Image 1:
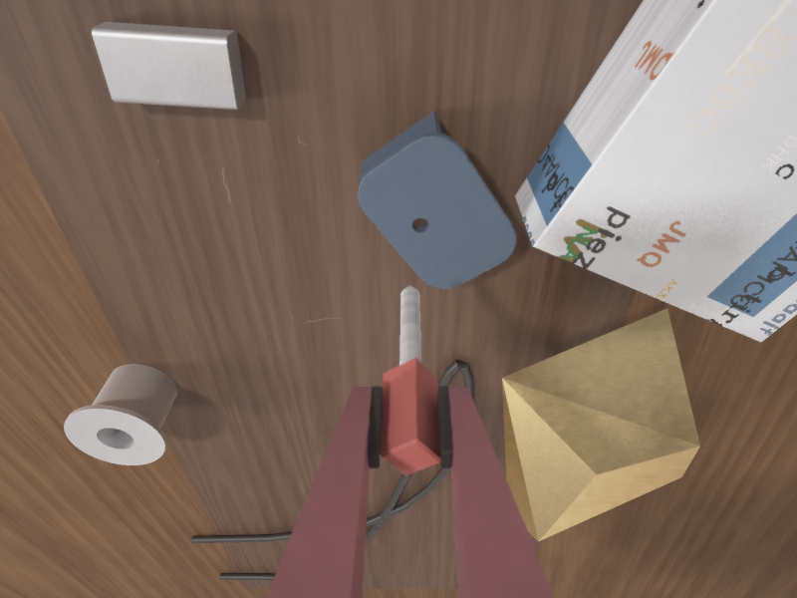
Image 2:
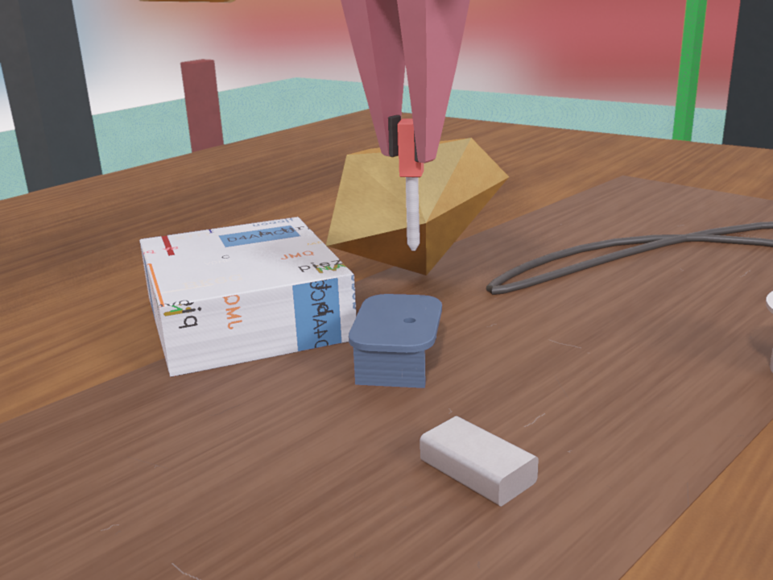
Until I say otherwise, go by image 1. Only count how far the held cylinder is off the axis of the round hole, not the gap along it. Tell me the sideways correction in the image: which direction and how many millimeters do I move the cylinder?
Right, 3 mm

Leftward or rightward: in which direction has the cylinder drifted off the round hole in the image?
Leftward

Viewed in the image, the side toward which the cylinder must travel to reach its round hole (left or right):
Right
